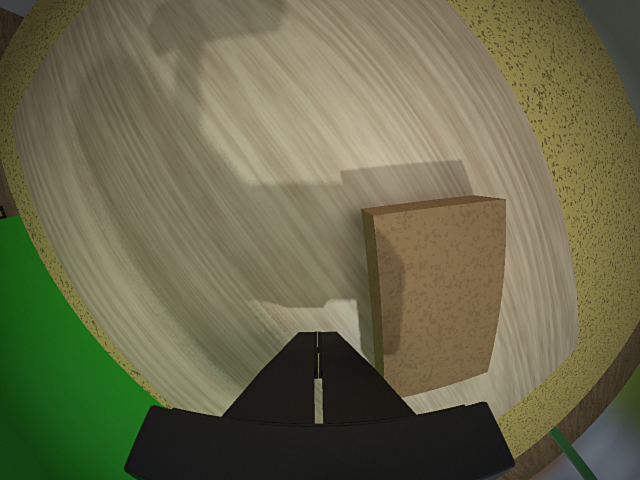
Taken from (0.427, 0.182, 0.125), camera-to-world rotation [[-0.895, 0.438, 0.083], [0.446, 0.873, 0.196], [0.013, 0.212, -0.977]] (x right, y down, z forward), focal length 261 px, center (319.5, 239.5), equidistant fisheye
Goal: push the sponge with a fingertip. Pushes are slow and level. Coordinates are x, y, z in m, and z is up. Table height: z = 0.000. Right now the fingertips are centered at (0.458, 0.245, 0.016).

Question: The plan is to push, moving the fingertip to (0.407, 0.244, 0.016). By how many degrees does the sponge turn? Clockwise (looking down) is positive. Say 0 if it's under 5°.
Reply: 9

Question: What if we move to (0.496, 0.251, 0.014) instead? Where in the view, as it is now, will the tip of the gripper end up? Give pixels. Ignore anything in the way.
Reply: (260, 365)

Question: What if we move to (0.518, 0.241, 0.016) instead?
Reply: (217, 363)

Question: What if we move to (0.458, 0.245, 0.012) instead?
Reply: (317, 330)
